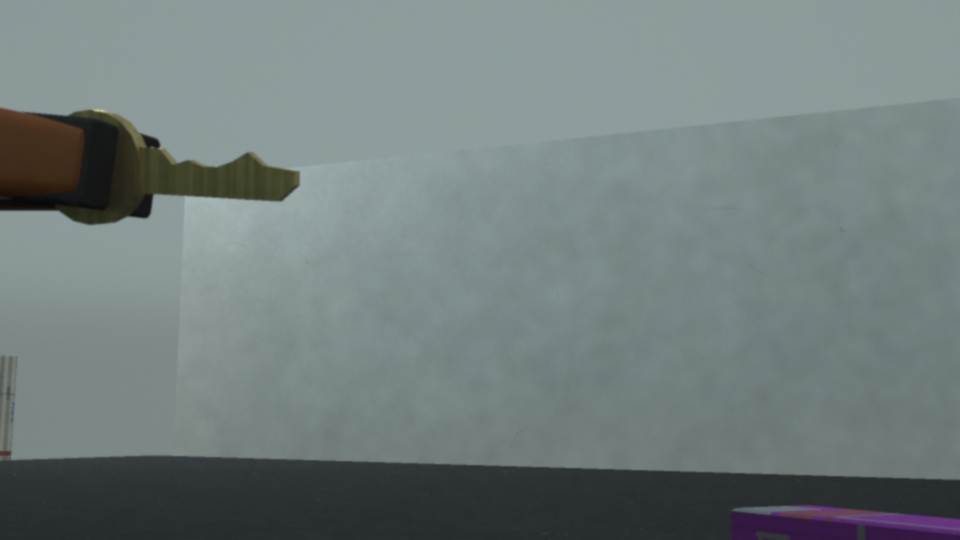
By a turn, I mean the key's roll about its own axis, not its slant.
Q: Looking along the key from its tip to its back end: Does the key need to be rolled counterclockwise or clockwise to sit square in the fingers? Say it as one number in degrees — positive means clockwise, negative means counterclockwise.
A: 8.6
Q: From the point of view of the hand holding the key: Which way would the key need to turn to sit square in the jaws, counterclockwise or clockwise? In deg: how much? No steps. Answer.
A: counterclockwise, 8.6°
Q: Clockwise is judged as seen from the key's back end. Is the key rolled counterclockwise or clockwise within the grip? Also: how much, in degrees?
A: clockwise, 8.6°
